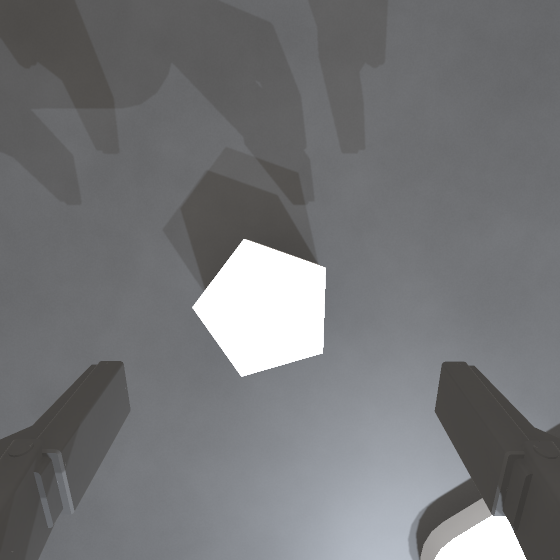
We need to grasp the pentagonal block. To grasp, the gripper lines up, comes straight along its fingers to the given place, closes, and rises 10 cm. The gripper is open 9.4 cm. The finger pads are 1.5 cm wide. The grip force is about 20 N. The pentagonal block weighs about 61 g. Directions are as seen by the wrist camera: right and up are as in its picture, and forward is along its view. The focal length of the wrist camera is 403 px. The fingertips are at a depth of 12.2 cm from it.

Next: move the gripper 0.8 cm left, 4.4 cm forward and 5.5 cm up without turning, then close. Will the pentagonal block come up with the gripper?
No
